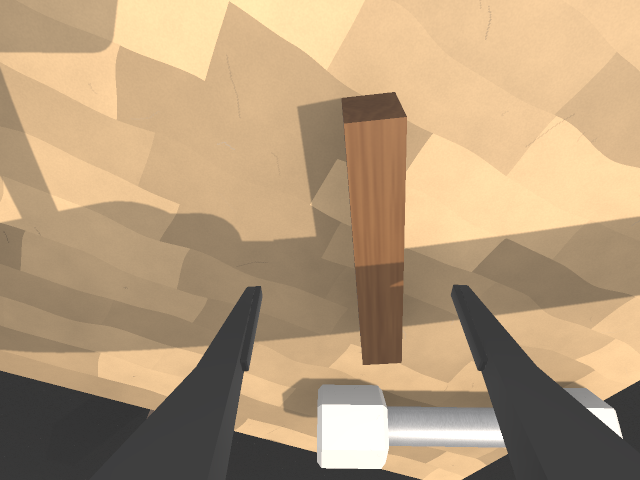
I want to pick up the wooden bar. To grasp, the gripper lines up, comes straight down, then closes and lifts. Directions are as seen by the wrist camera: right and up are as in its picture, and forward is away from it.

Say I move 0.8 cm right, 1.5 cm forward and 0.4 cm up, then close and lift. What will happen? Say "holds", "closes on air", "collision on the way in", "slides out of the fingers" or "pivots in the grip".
closes on air

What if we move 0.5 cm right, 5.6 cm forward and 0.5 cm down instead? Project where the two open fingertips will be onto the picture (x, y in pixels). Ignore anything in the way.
[286, 286] and [424, 285]

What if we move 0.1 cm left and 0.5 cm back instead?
[257, 292] and [453, 290]

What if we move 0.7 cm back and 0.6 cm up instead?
[259, 276] and [458, 274]

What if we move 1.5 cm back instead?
[255, 296] and [466, 294]

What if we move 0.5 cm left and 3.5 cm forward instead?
[261, 281] and [415, 279]

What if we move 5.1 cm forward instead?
[276, 277] and [417, 276]

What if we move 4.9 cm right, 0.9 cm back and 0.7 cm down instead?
[389, 311] and [592, 310]

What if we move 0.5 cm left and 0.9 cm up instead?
[249, 266] and [438, 265]
